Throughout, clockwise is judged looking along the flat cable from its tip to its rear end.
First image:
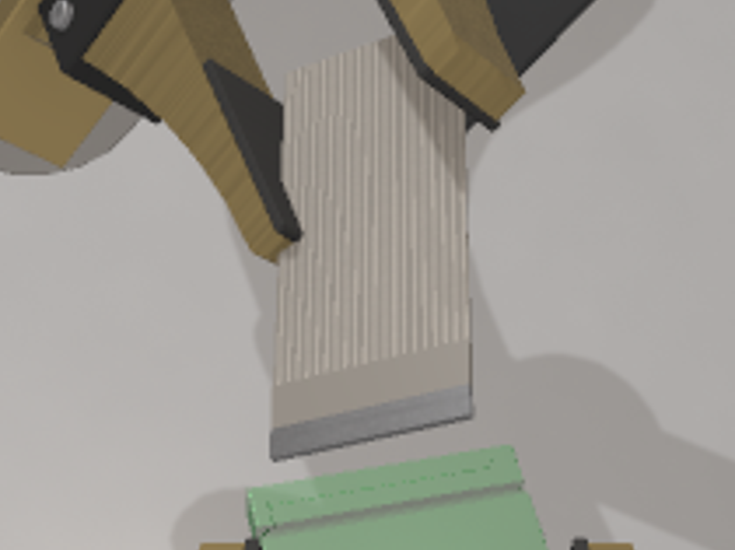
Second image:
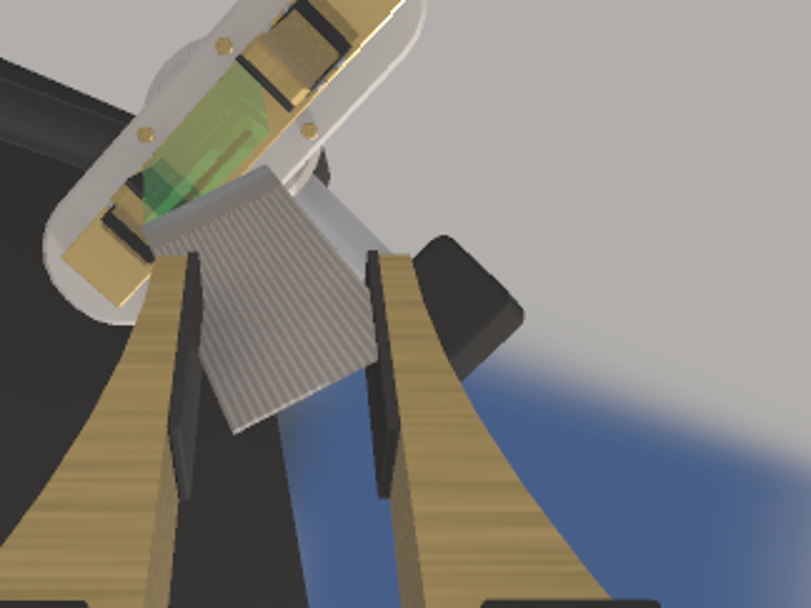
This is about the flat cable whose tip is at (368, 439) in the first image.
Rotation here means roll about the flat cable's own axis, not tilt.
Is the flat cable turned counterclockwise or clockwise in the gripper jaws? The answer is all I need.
Clockwise
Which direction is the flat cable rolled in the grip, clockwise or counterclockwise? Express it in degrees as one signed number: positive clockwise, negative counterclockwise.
20
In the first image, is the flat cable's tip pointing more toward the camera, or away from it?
Toward
